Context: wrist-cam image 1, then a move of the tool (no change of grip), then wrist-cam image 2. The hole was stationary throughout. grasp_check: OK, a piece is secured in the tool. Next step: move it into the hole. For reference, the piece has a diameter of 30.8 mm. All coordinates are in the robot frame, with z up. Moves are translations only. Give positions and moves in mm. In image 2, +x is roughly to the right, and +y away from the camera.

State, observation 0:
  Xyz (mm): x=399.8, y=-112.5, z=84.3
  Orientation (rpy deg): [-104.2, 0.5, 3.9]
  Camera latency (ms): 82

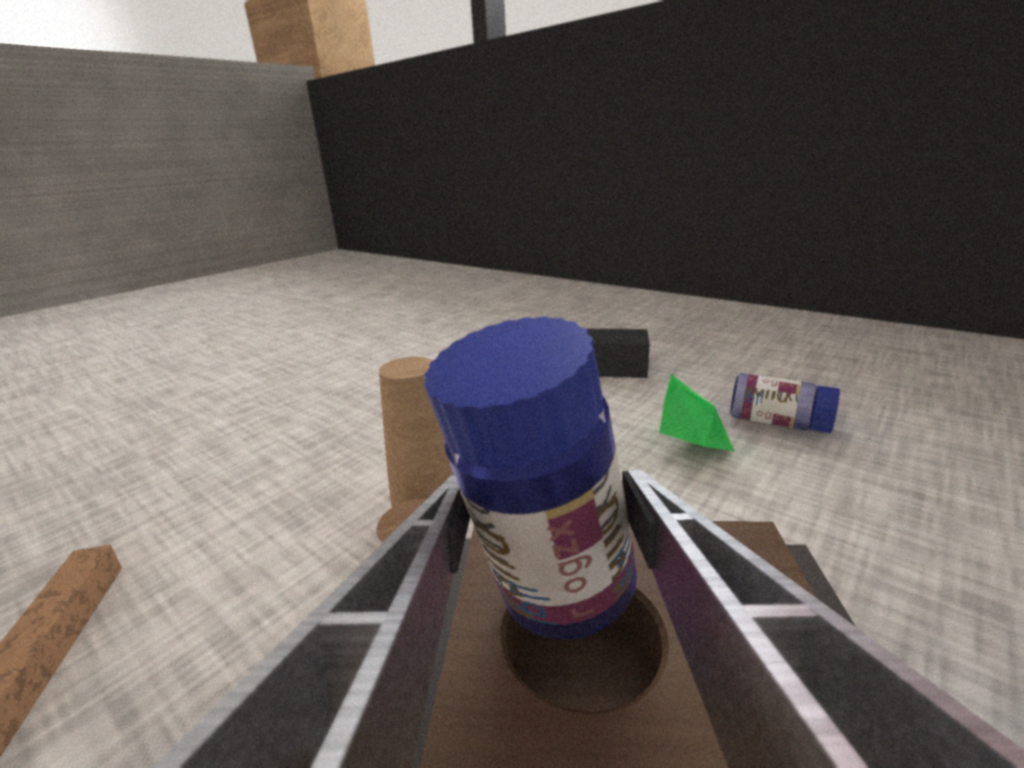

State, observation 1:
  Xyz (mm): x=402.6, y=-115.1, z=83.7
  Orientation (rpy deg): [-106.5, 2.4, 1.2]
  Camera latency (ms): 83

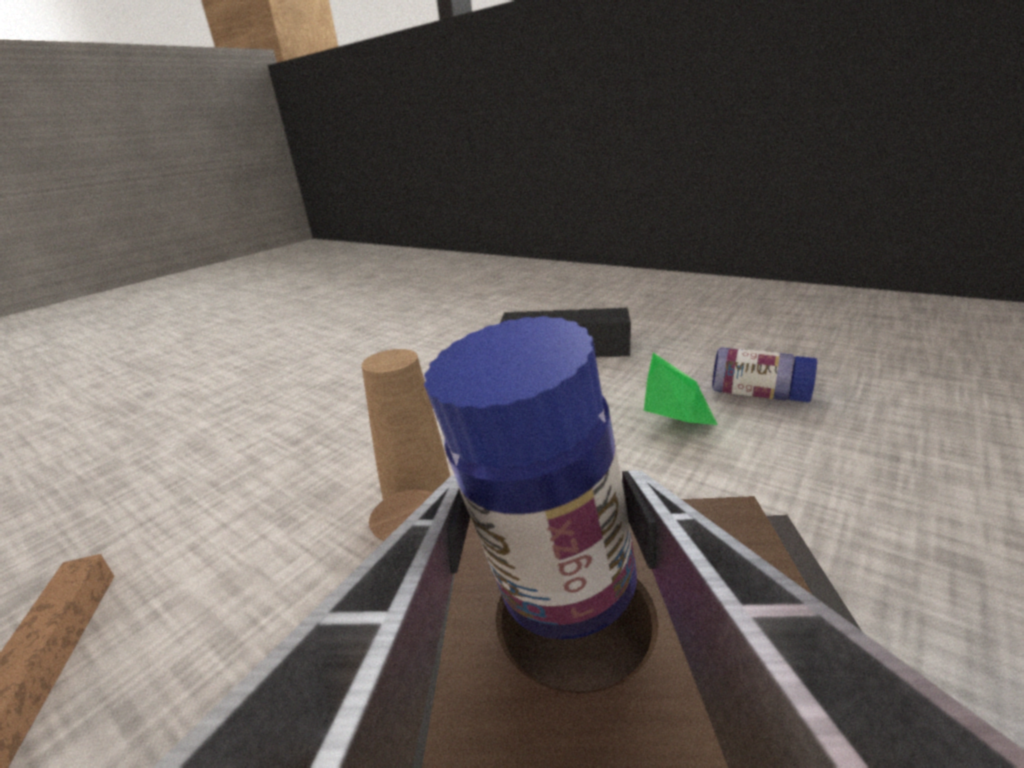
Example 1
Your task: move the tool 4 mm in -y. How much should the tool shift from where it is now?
x=0.0, y=-4.0, z=0.0
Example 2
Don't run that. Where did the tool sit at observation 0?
x=399.8, y=-112.5, z=84.3
